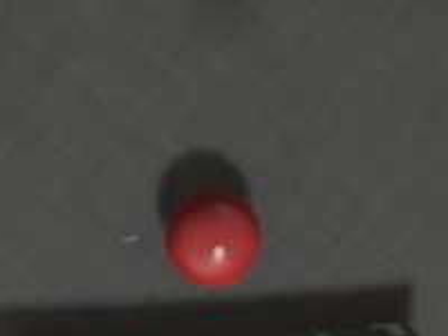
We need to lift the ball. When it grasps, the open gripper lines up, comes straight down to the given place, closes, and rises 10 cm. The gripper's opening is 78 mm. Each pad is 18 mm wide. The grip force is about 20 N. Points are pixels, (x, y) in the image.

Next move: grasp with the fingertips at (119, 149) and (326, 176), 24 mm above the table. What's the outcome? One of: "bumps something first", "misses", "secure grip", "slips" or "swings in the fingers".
misses
